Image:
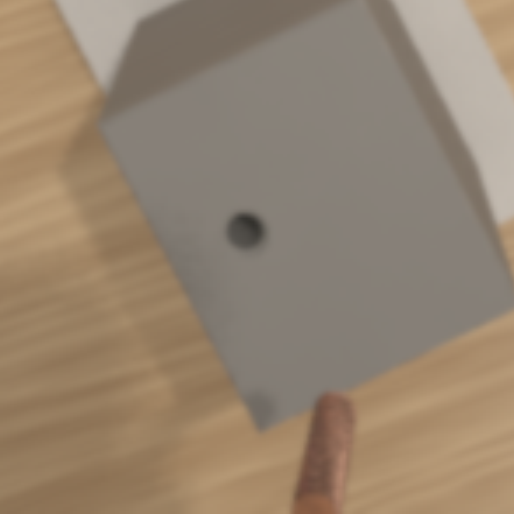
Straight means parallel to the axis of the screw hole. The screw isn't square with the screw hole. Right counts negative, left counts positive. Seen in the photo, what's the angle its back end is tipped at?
8°
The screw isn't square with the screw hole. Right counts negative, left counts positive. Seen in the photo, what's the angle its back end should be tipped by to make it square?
-8°
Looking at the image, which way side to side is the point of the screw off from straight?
Right
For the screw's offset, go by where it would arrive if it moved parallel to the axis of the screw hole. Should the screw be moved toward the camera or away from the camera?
toward the camera
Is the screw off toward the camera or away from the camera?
away from the camera
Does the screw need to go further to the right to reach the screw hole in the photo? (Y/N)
N
